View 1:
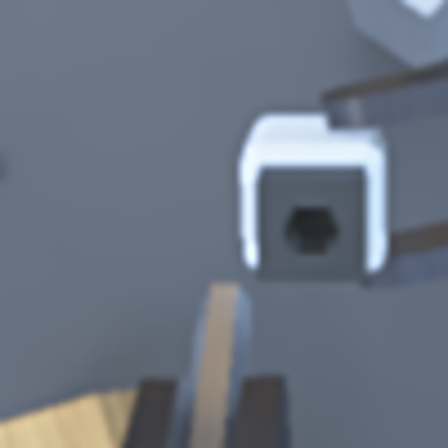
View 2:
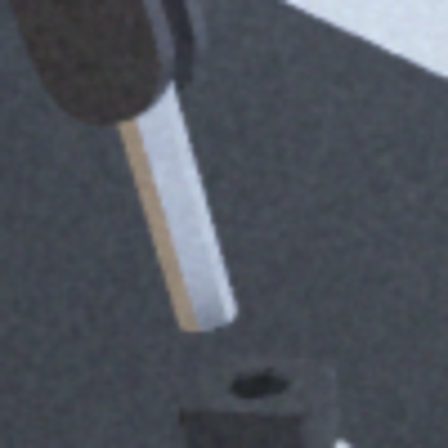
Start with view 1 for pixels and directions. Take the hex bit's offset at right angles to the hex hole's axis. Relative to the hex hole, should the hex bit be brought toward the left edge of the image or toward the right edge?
It should be brought toward the right edge.
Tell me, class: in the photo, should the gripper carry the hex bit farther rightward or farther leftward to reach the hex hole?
It should carry it farther rightward.
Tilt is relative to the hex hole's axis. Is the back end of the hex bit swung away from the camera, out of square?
Yes
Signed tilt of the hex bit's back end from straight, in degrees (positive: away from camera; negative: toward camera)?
+9°
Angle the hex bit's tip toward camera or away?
away
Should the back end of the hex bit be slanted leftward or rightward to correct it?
It should be slanted leftward.
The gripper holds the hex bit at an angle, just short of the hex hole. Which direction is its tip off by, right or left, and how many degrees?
Left, 4 degrees
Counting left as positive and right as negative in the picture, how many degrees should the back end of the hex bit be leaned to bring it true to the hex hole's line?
4°
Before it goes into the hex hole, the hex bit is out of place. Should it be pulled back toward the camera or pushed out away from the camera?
Pulled back
